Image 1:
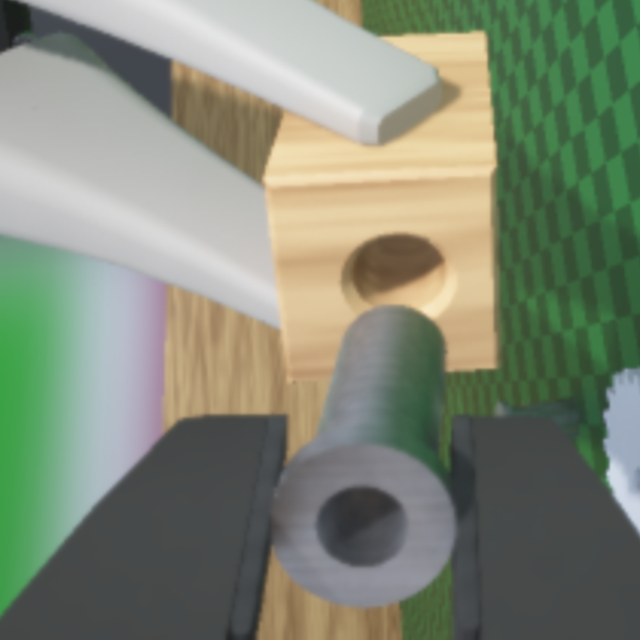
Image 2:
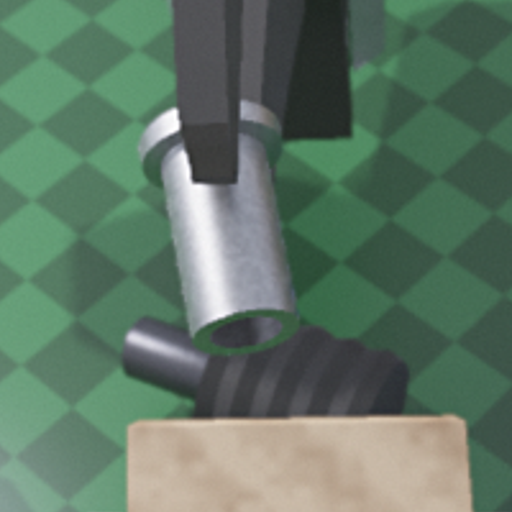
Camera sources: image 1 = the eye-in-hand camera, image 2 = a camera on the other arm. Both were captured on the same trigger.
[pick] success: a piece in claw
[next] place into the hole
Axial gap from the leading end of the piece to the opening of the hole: 14.5 mm
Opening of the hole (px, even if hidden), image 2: [290, 474]
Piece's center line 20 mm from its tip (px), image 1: [363, 522]
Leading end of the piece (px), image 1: [393, 353]

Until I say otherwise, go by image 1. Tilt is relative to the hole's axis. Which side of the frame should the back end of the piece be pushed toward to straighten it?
Right

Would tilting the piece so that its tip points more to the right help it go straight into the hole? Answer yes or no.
no

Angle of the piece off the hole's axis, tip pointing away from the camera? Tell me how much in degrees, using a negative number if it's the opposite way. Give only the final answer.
+8

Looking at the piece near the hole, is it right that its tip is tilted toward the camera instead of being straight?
No
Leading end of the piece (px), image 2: [246, 332]
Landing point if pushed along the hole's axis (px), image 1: [401, 254]

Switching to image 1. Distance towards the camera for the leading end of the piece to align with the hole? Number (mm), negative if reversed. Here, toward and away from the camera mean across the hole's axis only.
-3.6

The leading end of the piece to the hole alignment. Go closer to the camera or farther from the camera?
Farther
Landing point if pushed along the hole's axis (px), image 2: [250, 477]
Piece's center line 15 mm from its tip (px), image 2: [219, 189]
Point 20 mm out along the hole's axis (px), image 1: [388, 430]
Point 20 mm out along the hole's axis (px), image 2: [282, 277]
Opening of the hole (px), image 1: [399, 281]
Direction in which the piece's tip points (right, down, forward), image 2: [0.18, 0.95, -0.24]

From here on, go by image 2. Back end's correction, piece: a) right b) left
a

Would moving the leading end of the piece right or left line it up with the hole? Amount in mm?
Right, 3.6 mm

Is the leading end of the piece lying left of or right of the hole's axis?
Left
